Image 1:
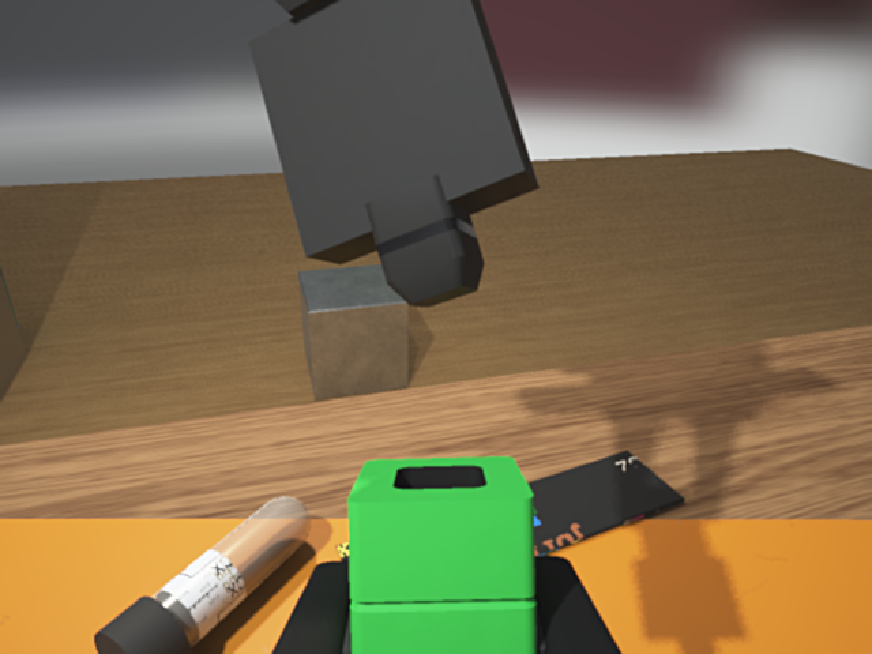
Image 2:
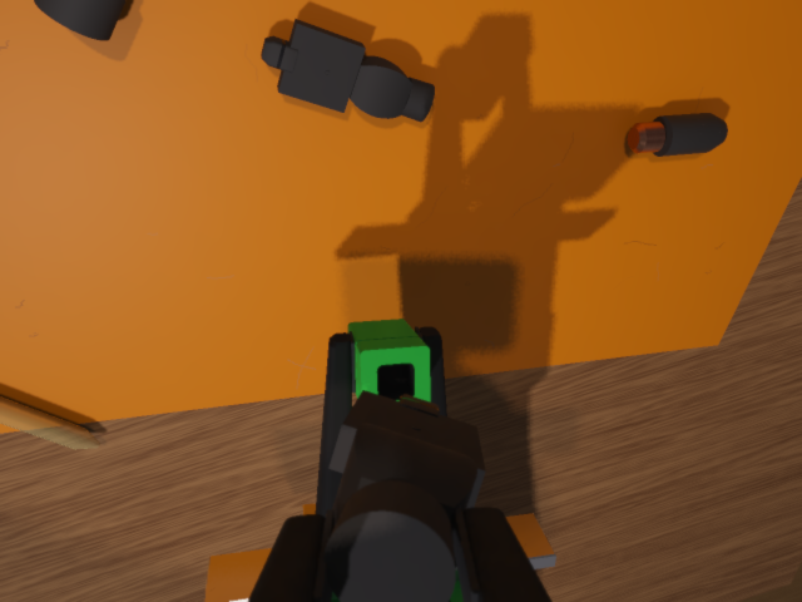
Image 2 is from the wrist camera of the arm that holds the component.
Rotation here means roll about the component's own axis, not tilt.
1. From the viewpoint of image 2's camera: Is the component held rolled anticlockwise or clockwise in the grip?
Clockwise

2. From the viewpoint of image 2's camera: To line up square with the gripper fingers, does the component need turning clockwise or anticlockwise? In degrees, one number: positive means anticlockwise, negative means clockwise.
19
